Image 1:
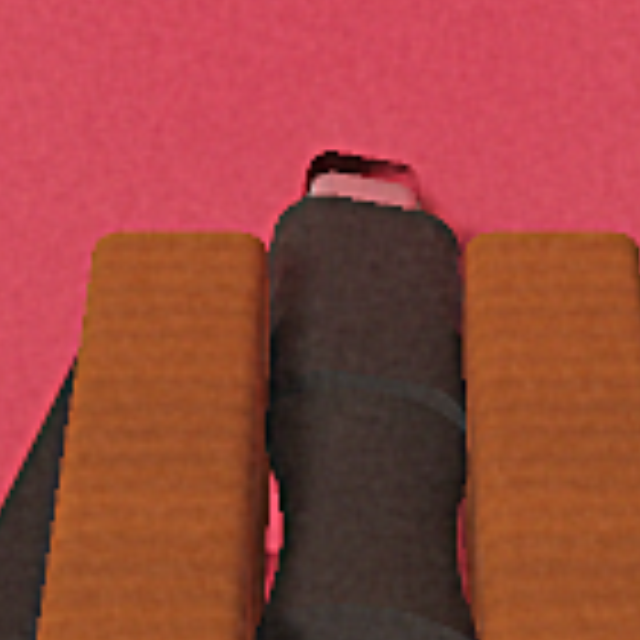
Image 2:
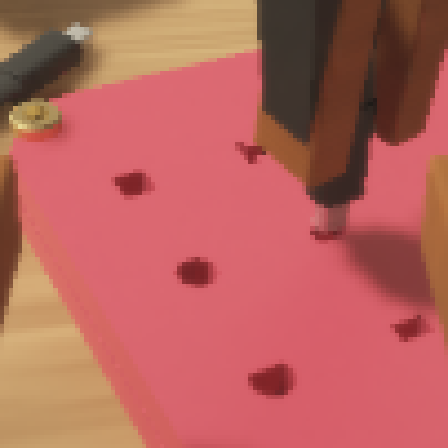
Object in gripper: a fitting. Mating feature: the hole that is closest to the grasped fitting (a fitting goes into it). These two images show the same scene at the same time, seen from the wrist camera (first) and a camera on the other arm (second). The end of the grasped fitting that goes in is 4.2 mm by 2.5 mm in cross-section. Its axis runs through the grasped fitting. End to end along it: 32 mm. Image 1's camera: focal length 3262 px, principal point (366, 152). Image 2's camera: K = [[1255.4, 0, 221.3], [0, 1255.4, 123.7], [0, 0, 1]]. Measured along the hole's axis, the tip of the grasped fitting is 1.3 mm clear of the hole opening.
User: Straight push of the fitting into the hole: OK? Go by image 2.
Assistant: Yes. It's lined up and straight, so guide it straight in.
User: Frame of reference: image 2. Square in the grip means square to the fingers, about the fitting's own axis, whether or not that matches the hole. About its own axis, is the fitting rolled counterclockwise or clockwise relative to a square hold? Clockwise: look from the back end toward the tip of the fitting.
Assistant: Clockwise
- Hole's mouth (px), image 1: (361, 189)
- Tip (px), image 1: (361, 205)
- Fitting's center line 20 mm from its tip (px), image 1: (367, 462)
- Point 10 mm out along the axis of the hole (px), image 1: (365, 305)
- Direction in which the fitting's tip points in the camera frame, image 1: [-0.01, -0.41, 0.91]
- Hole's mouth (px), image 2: (329, 231)
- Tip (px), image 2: (330, 223)
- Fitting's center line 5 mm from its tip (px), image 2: (334, 191)
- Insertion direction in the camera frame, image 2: [-0.05, 0.81, 0.59]
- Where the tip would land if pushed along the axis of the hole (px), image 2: (329, 232)
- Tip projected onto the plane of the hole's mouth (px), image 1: (360, 191)
